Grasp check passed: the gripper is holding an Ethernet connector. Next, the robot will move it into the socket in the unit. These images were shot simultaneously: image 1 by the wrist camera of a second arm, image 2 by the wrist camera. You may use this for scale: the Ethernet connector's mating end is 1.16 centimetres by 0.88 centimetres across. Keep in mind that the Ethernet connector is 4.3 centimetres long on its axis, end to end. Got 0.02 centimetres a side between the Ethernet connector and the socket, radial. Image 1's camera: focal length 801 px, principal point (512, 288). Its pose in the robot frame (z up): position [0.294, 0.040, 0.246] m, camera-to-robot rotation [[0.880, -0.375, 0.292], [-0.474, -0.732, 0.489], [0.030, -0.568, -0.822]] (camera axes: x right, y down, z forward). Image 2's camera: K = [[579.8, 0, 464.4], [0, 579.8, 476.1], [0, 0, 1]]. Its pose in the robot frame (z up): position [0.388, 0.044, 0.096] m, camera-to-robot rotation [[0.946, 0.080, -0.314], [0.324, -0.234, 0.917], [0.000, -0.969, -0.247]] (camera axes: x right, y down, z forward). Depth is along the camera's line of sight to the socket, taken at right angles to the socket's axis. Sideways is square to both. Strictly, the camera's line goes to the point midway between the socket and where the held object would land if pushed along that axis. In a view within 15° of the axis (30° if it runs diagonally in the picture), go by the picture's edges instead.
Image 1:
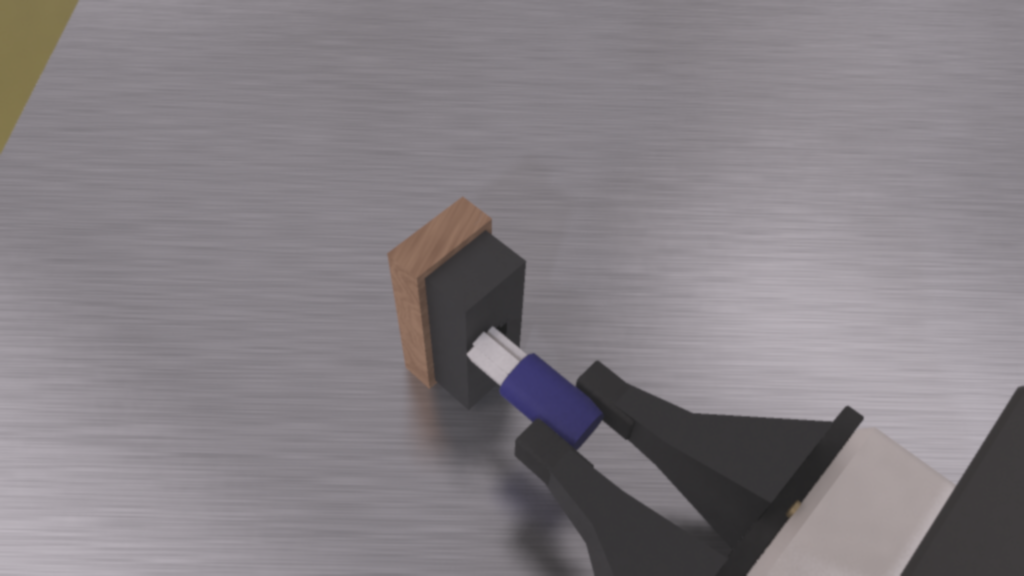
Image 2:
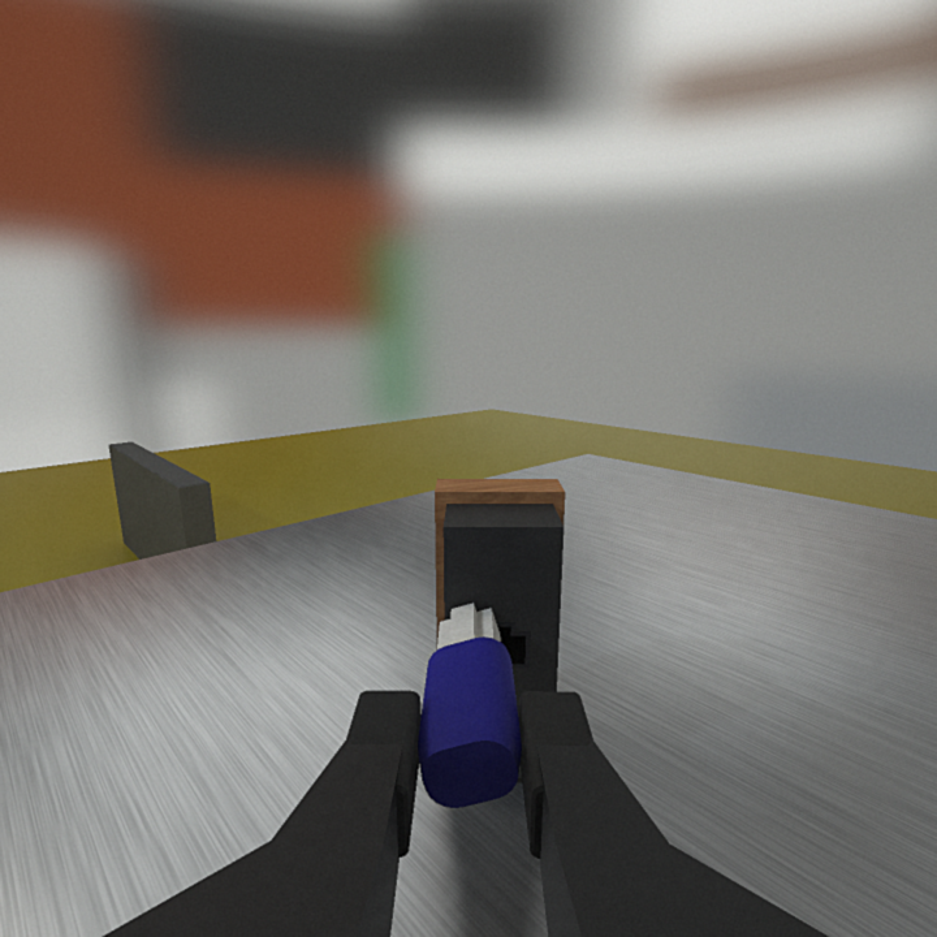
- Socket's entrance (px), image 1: (493, 338)
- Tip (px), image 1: (481, 343)
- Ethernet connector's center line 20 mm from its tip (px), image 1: (529, 383)
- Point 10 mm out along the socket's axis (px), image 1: (516, 358)
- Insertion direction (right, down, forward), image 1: [-0.73, -0.58, 0.37]
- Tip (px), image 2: (469, 627)
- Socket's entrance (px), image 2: (498, 649)
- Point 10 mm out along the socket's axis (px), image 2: (500, 675)
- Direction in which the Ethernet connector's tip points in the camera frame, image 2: [0.01, -0.25, 0.97]
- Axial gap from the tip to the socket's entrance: 0.8 mm
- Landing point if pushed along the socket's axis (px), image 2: (469, 626)
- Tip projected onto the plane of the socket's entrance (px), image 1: (479, 341)
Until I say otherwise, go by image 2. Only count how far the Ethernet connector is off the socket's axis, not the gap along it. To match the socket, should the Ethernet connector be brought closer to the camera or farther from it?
Farther
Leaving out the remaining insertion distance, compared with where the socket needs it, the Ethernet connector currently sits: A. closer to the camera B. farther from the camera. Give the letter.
A
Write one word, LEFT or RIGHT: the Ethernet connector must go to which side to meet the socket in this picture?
RIGHT
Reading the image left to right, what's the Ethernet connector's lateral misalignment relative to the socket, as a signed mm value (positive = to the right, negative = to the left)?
-6.0 mm
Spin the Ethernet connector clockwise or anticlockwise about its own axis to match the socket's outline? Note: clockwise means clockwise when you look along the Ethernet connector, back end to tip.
Clockwise
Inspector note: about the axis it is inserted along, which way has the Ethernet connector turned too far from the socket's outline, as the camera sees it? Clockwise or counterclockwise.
counterclockwise
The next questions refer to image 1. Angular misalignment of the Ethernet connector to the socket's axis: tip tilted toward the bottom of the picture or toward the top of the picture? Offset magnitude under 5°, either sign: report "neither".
neither
